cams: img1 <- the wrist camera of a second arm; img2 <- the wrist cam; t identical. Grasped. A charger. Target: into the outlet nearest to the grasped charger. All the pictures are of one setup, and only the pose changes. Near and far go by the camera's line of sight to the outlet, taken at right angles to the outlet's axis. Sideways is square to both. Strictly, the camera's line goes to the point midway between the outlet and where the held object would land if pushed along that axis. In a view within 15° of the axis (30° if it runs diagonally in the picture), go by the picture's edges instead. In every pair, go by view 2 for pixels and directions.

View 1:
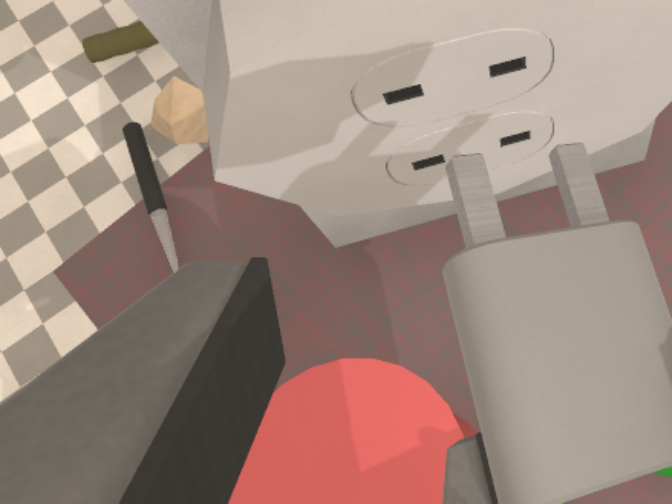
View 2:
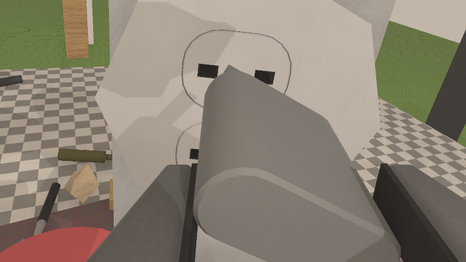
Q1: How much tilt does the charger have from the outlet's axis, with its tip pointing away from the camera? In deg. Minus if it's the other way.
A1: 0

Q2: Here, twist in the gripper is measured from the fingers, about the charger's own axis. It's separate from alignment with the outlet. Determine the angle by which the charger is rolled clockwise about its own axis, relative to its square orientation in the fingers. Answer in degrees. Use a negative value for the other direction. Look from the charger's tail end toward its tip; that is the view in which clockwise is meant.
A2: 31

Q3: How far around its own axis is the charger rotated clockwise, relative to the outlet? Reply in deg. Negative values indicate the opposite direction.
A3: 24

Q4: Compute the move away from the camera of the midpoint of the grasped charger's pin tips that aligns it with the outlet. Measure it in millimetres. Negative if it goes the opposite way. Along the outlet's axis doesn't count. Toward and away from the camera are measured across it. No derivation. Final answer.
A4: 1

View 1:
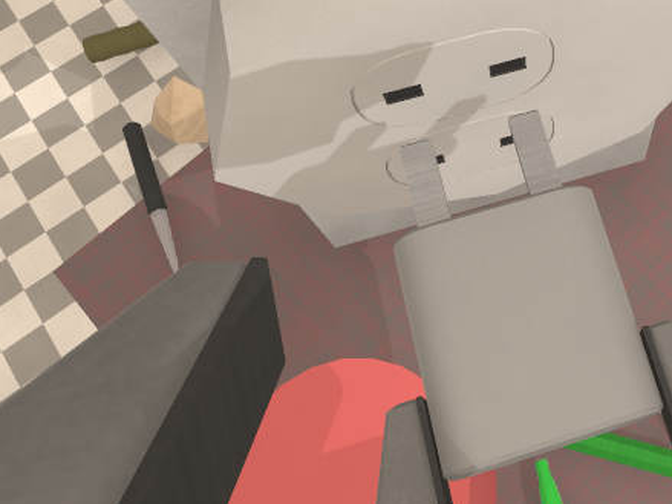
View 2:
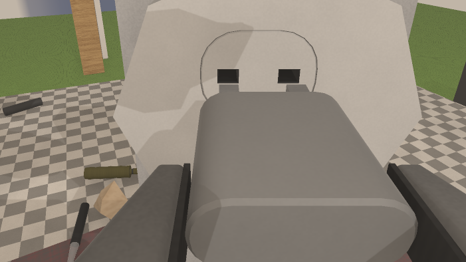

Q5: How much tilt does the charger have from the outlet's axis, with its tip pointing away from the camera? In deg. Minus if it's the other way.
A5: 0

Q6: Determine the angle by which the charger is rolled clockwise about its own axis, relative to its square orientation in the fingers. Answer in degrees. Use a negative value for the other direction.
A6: 0

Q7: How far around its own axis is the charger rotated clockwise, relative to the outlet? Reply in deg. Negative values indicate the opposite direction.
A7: 0

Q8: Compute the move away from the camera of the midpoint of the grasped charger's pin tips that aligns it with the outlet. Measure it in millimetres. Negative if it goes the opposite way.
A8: 0

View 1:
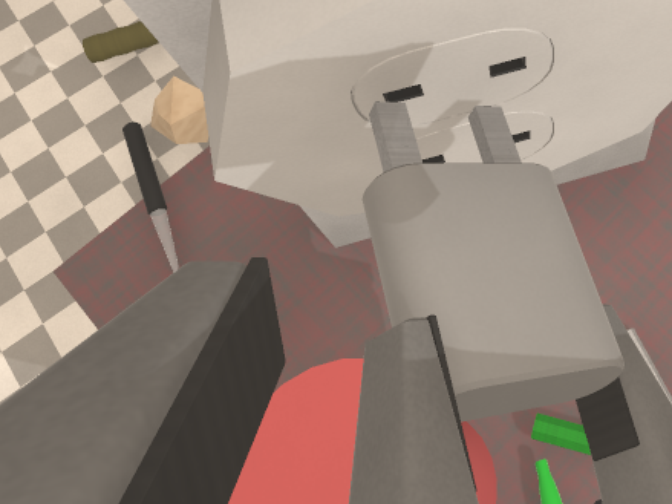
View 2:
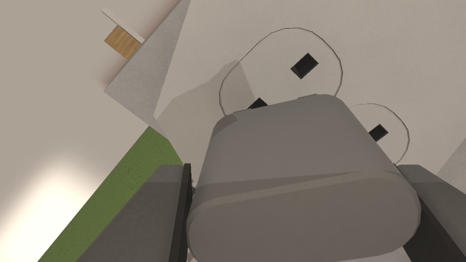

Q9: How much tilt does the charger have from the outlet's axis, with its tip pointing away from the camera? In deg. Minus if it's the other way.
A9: 9

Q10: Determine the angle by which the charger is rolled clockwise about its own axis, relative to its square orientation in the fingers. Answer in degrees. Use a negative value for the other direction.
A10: -15

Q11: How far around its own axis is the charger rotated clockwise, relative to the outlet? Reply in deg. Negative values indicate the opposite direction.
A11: 32

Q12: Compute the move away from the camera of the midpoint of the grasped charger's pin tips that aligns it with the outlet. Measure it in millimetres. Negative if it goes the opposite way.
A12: -4

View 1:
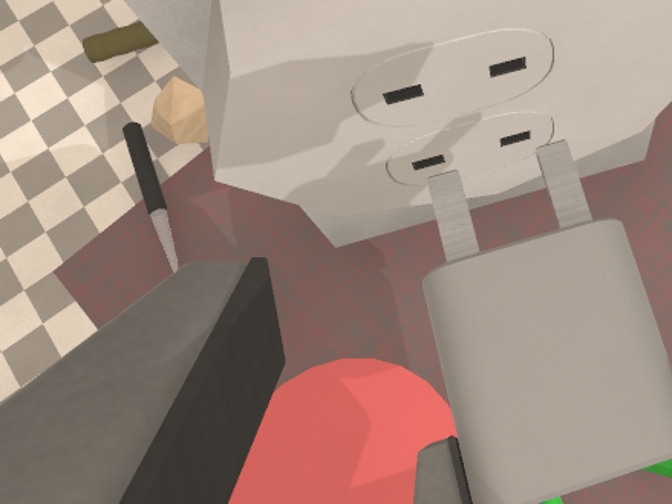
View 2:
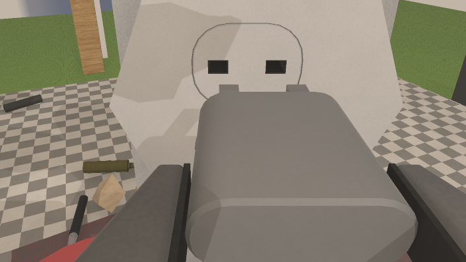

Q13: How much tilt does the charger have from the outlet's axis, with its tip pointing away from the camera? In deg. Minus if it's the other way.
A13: 0

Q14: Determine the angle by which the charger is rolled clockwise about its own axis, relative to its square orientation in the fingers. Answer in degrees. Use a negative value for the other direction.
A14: 0

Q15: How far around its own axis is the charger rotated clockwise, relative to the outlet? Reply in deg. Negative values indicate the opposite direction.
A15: 0

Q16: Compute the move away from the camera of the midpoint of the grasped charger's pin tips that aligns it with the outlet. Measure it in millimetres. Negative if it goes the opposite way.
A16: -2

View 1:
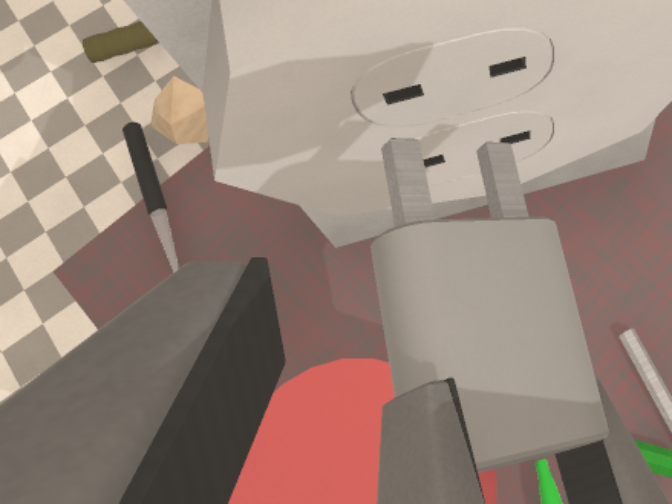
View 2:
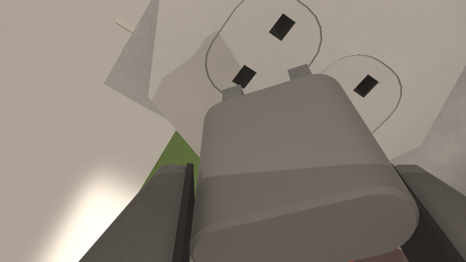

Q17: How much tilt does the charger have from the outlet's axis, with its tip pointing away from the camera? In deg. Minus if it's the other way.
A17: -2

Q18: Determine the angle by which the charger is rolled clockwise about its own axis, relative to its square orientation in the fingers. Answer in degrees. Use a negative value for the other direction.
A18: -20

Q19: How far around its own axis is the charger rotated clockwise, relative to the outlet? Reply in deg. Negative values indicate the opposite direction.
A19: 36

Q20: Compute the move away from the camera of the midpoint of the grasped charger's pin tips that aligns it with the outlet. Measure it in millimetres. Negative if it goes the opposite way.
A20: -5

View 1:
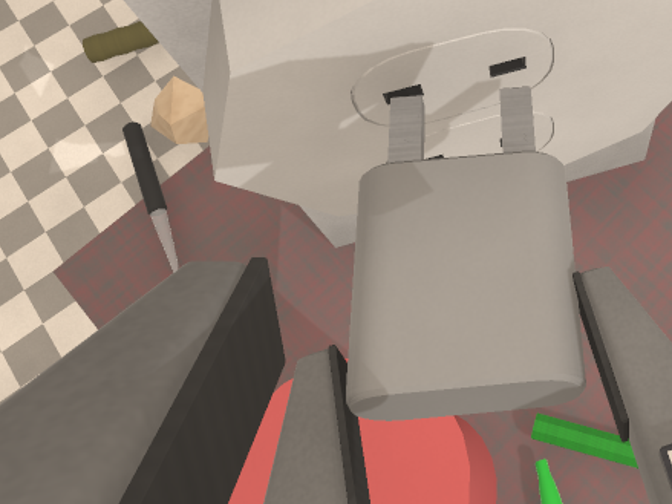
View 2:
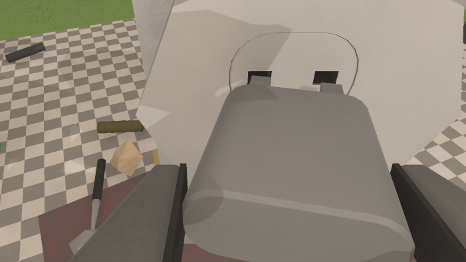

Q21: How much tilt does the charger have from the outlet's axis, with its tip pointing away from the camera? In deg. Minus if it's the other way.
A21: 14

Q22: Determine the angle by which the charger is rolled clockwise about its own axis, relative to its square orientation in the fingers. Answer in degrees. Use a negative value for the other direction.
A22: 1

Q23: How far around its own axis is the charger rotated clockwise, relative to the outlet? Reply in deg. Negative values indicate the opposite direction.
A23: 0

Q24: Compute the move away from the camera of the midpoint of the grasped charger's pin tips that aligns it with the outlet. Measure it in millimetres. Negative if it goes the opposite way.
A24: 0
